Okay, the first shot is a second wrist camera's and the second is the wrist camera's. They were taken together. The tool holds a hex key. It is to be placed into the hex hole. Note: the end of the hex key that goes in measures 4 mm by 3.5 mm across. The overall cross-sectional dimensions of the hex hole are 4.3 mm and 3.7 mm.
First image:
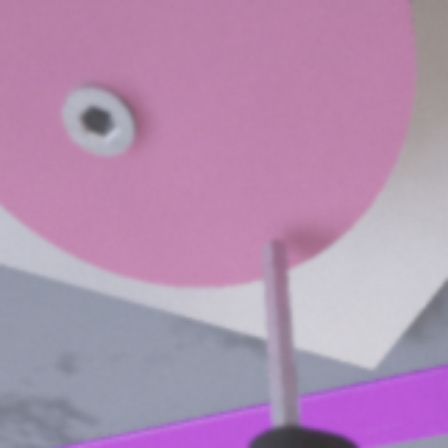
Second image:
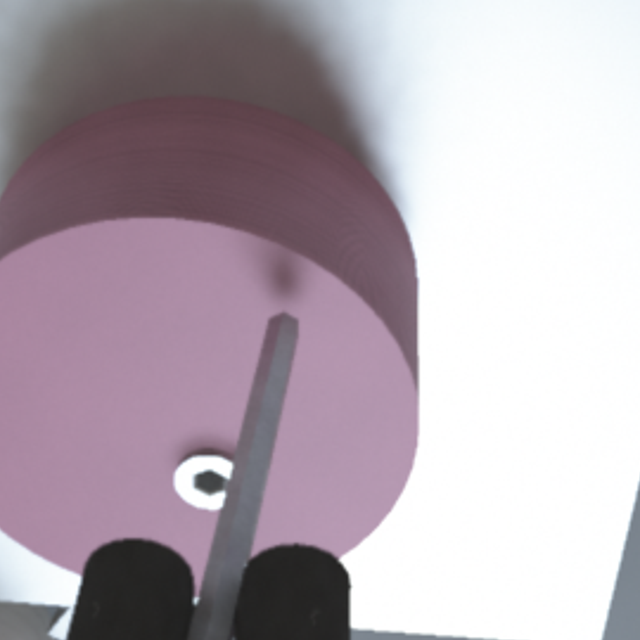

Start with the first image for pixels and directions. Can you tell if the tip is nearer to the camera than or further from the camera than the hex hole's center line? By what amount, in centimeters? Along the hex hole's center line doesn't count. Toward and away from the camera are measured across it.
1.32 cm further
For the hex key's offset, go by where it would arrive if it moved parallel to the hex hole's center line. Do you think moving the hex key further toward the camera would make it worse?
No
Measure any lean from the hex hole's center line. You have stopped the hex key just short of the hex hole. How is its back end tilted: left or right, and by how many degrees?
Right, 3°
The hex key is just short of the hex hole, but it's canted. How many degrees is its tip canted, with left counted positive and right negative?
+3°
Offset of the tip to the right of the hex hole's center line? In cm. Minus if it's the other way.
2.49
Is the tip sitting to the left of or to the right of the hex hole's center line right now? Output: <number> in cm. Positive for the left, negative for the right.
-2.49
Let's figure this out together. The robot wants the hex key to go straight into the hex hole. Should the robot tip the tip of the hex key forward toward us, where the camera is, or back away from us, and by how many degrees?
Forward toward us, 3 degrees.
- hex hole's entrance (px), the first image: x=98, y=124
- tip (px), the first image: x=274, y=248
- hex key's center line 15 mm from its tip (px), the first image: x=279, y=323
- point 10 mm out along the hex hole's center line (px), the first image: x=88, y=178
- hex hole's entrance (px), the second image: x=209, y=482
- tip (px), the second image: x=284, y=324
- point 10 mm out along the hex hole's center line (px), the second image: x=199, y=541
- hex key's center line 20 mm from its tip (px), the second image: x=258, y=434
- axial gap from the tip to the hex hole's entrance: 0.15 cm
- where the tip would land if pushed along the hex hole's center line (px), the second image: x=285, y=316
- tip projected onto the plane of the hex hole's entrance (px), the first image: x=274, y=241
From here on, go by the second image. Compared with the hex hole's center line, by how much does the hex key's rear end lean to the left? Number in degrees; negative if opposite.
4
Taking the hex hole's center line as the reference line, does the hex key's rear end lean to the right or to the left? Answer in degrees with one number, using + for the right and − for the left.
-4
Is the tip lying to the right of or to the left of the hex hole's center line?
right
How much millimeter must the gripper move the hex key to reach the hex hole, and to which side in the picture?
6.1 mm to the left
